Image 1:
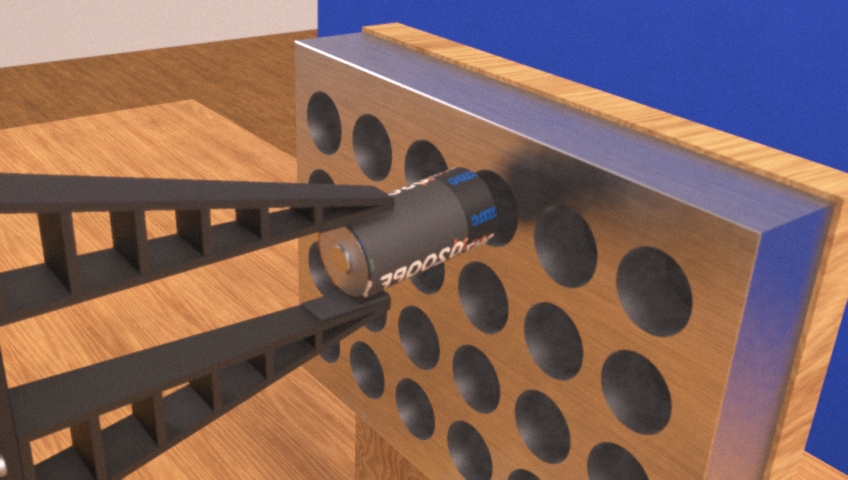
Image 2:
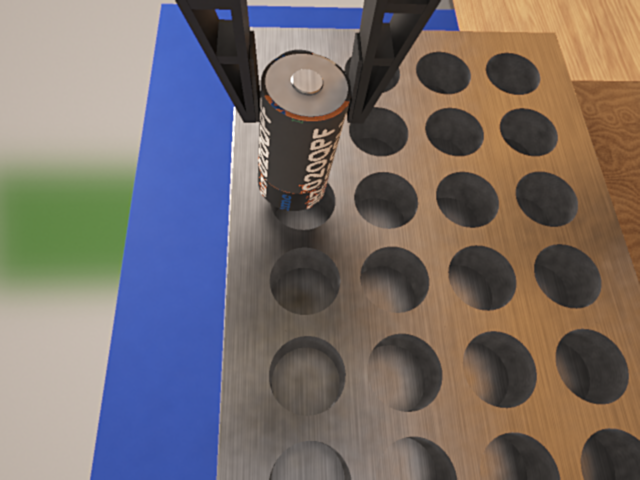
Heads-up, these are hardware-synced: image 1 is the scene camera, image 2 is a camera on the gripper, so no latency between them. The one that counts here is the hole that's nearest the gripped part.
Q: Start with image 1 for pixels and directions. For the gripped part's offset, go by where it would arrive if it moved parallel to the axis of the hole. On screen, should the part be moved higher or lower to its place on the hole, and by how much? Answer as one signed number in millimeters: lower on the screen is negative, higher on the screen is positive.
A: -3 mm
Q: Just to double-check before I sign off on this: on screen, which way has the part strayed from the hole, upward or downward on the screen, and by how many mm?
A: Upward, 3 mm
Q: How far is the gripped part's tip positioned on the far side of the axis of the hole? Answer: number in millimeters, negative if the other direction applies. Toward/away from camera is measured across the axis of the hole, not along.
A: -4
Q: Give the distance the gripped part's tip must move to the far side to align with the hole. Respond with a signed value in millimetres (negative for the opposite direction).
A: 4
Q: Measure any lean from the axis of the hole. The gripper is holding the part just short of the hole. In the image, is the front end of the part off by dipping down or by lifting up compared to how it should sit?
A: up
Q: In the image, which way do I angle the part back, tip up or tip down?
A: Tip down
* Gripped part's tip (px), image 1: [469, 205]
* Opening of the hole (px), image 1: [490, 208]
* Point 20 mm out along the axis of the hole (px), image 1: [443, 222]
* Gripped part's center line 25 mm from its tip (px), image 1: [409, 230]
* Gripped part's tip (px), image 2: [291, 181]
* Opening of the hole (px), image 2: [303, 200]
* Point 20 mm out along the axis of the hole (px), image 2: [304, 173]
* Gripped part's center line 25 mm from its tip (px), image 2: [298, 140]
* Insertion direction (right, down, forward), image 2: [-0.05, 0.40, 0.92]
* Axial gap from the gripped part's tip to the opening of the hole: 11 mm
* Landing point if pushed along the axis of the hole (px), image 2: [292, 196]
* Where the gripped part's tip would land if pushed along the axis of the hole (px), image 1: [494, 198]
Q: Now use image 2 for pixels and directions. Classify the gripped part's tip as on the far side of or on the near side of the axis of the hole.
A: Far side
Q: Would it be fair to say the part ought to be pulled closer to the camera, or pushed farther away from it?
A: pulled
